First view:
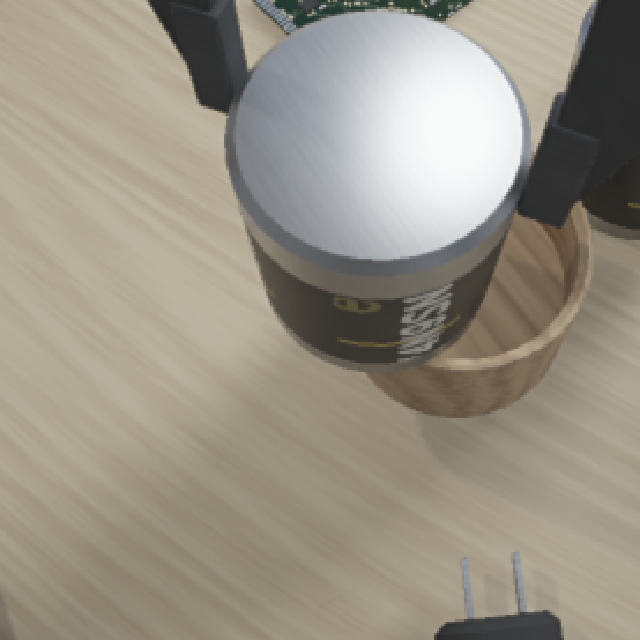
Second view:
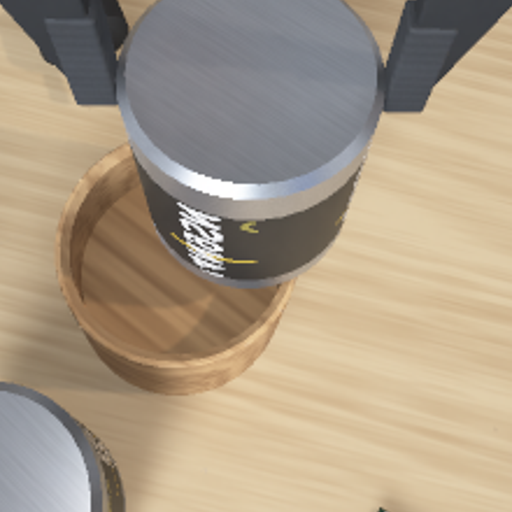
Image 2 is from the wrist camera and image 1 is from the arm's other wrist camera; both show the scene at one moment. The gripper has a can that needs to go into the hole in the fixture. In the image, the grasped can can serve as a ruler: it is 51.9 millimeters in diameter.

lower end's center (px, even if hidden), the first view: (375, 265)
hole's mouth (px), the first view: (463, 243)
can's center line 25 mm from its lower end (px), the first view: (376, 220)
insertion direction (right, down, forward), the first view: [0.01, 0.51, 0.86]
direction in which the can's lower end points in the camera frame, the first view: [-0.04, 0.50, 0.87]
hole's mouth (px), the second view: (180, 238)
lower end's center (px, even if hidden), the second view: (249, 192)
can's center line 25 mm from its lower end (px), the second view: (250, 151)
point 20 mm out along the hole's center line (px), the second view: (179, 210)
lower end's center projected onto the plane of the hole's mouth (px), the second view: (248, 194)
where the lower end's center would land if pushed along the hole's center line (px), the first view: (376, 268)
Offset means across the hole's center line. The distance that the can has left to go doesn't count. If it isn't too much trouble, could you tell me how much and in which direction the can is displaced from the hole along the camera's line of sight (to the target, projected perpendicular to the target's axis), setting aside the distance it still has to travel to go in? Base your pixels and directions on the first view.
6 mm toward the camera
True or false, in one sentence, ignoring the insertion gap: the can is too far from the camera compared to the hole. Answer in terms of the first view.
False, it is not too far from the camera.
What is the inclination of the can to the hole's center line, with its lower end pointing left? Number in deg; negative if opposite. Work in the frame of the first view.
3
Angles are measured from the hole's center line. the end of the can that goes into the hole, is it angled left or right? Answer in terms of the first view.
left
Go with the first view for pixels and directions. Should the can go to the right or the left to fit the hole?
It should go to the right.
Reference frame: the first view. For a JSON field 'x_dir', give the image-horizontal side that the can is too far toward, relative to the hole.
left
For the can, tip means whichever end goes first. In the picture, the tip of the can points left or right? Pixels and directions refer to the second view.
right
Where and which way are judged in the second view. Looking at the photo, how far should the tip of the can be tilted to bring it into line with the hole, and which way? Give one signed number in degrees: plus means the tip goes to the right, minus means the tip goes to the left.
-3°
